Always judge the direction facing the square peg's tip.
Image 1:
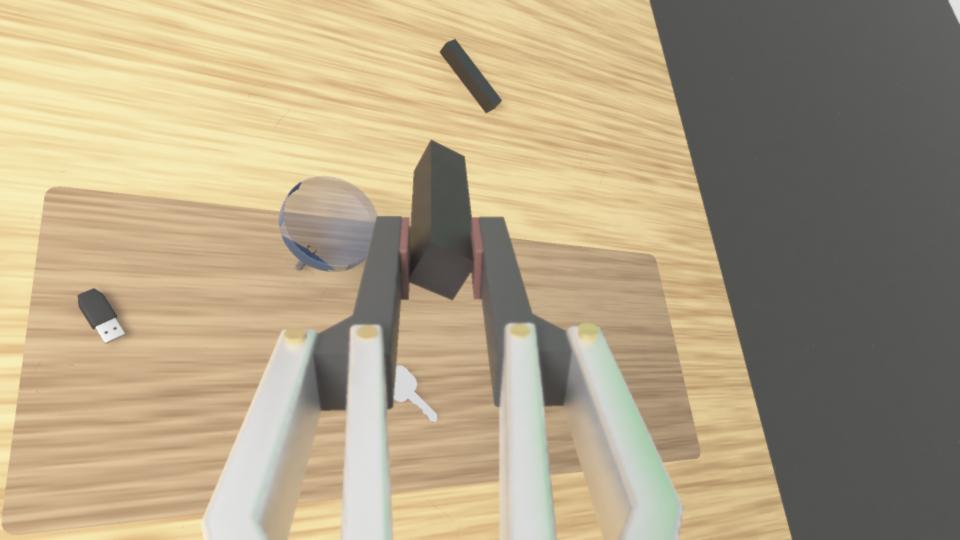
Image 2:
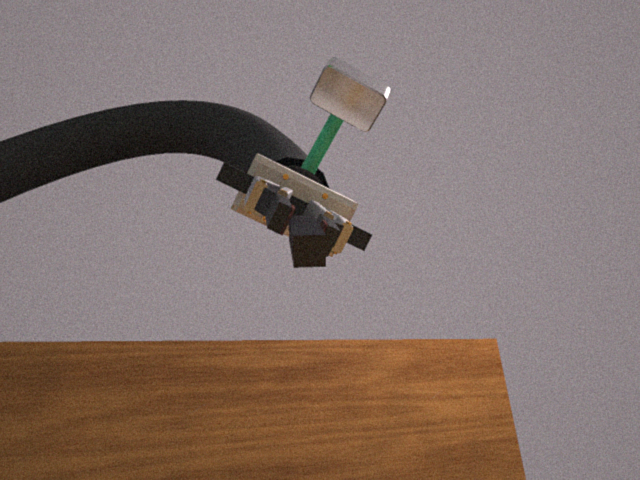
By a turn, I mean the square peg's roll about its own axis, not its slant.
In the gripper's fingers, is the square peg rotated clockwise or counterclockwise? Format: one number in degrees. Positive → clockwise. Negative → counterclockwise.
-27

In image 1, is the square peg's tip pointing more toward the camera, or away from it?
away

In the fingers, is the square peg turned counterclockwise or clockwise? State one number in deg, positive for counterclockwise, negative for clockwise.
27

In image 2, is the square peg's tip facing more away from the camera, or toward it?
toward
